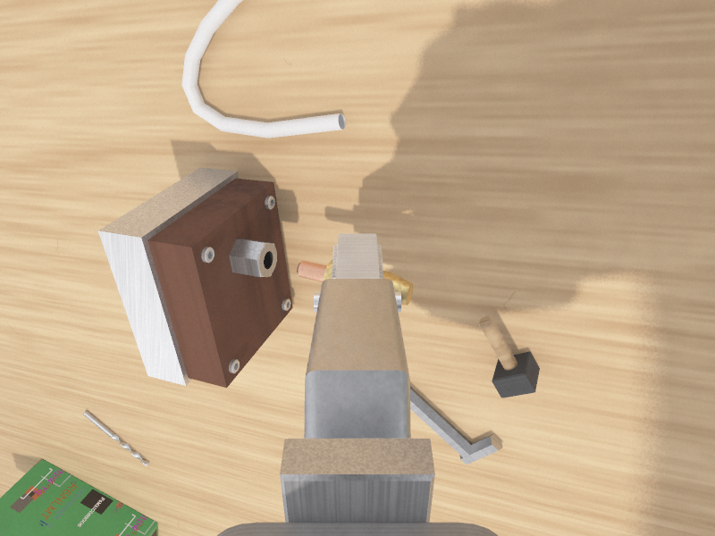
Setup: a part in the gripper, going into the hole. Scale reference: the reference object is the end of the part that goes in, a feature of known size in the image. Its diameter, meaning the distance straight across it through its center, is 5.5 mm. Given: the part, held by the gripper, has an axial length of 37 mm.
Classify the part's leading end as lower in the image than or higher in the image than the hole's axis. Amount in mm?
lower, 1.0 mm

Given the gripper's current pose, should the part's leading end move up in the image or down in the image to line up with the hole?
up

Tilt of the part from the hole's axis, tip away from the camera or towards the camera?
towards

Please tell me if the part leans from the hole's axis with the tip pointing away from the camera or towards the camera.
towards

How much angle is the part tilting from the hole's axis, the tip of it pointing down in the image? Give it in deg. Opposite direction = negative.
-4

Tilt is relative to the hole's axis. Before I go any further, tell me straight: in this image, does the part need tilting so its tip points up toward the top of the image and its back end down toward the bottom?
No
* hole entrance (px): [268, 260]
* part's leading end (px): [299, 268]
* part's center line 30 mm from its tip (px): [386, 288]
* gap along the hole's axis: 11.7 mm
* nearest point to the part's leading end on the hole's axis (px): [299, 265]
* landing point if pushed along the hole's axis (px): [268, 263]
